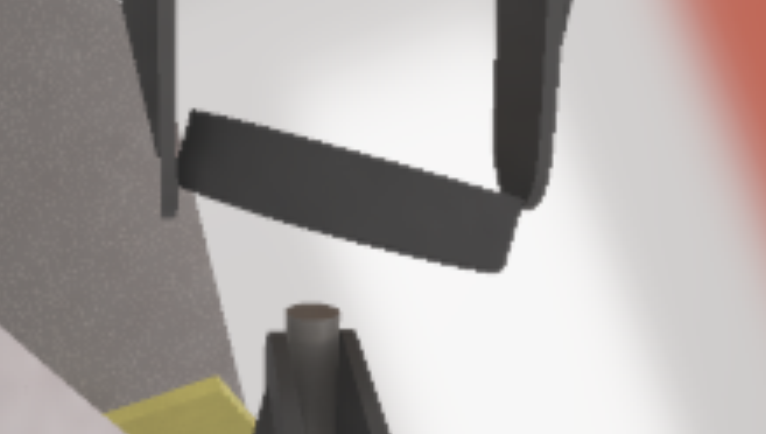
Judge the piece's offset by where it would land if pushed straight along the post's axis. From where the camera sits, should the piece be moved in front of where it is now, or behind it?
in front
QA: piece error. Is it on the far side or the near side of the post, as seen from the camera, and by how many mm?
Far side, 2.5 mm
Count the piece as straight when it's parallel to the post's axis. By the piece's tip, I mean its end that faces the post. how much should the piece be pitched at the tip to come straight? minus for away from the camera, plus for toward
-11°
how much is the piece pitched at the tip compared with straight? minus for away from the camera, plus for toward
+11°
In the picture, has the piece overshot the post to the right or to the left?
It has overshot to the right.
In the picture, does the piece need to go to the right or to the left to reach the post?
It needs to go to the left.
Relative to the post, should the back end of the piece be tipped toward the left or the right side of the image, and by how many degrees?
Toward the left side, 14 degrees
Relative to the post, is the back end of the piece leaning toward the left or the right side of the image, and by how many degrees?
Toward the right side, 14 degrees
